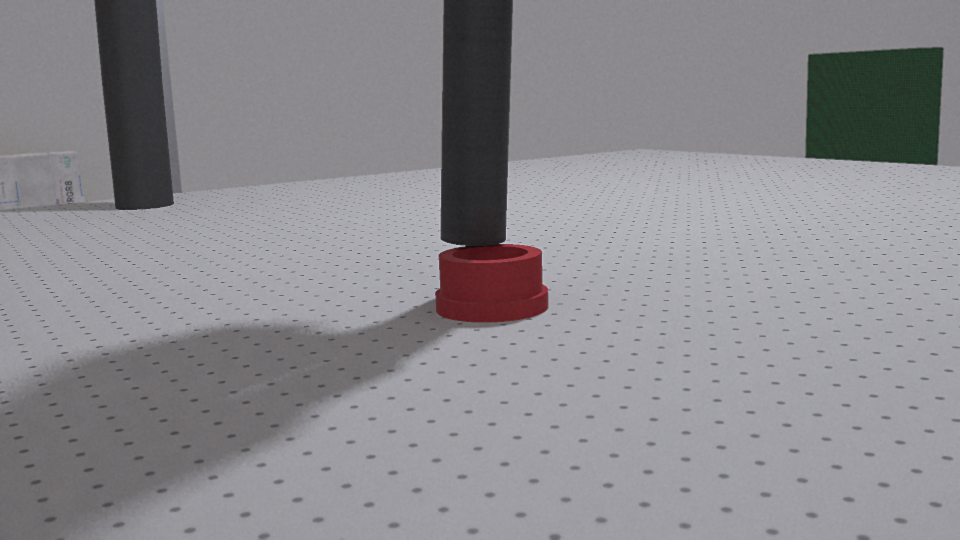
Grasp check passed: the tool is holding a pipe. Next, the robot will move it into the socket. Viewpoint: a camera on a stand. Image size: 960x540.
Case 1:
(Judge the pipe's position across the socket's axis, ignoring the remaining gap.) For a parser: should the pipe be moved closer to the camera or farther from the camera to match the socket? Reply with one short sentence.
It should be moved closer to the camera.
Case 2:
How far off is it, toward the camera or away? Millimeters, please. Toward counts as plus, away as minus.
-20 mm
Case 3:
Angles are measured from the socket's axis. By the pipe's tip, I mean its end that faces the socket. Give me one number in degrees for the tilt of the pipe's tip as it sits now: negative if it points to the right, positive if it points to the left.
+4°
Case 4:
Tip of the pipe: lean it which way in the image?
Right
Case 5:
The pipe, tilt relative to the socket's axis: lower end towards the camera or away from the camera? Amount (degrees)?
Away, 3°
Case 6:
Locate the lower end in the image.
(473, 238)
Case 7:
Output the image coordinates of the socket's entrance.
(490, 253)
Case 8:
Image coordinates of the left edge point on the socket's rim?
(452, 254)
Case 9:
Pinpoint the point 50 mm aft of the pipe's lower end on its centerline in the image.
(475, 112)
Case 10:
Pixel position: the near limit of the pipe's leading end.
(473, 246)
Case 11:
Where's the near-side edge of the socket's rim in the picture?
(490, 260)
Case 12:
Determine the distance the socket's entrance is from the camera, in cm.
34.8 cm
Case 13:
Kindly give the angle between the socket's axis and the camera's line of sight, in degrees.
80°
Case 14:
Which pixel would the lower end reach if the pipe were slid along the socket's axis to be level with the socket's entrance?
(473, 244)
